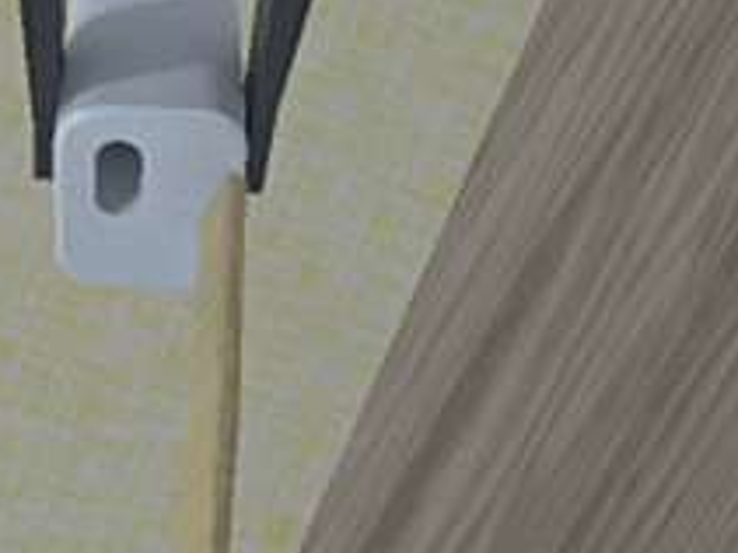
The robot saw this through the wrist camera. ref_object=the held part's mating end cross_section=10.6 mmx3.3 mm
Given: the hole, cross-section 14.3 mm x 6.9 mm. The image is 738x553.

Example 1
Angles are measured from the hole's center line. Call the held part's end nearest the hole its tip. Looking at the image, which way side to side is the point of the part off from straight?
Right
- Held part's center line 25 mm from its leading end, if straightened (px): (227, 311)
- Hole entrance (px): (118, 179)
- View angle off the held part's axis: 32 degrees
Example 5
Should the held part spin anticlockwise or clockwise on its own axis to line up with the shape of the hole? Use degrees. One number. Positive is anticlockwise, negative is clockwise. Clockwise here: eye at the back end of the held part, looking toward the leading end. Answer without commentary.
24
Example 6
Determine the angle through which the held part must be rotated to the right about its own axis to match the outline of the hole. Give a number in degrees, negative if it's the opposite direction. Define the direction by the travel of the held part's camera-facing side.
-24
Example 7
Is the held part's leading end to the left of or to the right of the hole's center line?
Right
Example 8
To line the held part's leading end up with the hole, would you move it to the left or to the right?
Left
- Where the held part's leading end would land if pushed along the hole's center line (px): (223, 180)
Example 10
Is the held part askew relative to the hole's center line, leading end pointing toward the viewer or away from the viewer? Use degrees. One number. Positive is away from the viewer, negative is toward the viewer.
8
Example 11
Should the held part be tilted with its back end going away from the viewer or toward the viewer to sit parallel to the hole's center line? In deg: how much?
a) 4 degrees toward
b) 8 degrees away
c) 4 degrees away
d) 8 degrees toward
b
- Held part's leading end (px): (223, 187)
